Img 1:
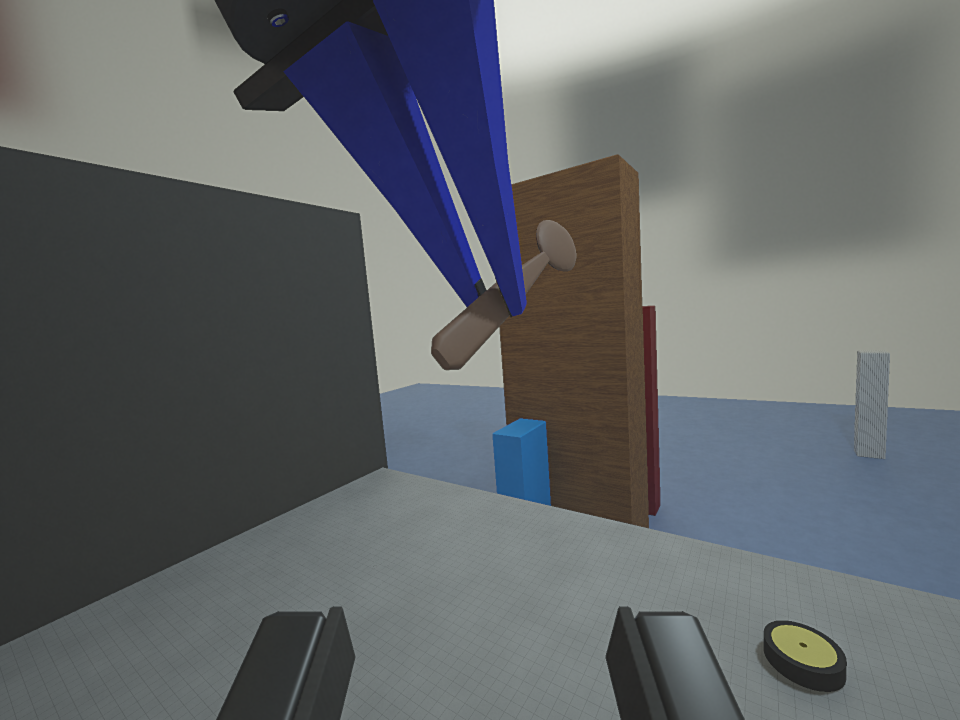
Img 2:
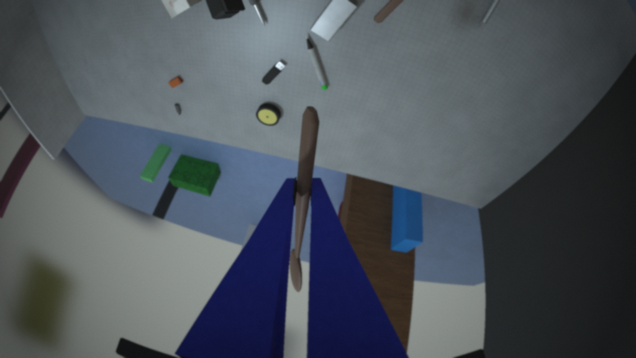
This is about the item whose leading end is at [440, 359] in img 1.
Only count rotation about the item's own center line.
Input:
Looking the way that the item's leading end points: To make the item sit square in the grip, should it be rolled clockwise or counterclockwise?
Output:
Counterclockwise

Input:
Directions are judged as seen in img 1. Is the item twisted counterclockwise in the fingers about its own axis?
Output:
Yes

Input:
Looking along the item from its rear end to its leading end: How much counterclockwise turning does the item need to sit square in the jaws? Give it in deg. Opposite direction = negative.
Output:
17

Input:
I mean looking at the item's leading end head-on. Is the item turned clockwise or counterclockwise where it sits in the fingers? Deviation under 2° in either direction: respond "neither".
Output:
Counterclockwise
